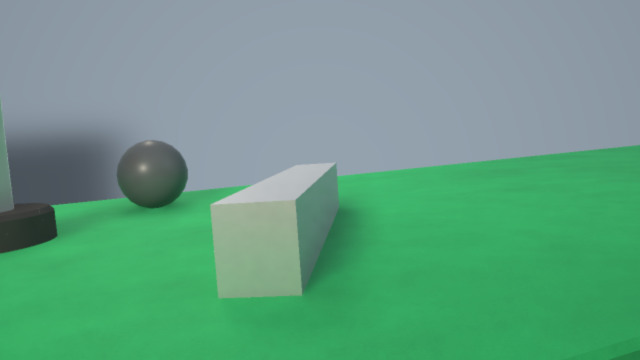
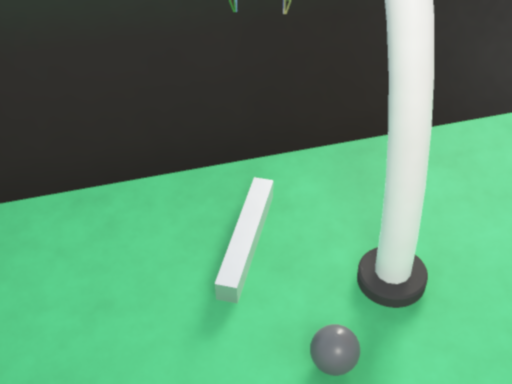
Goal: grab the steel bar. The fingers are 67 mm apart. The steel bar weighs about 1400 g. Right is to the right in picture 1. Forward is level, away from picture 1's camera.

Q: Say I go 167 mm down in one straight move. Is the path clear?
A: Yes
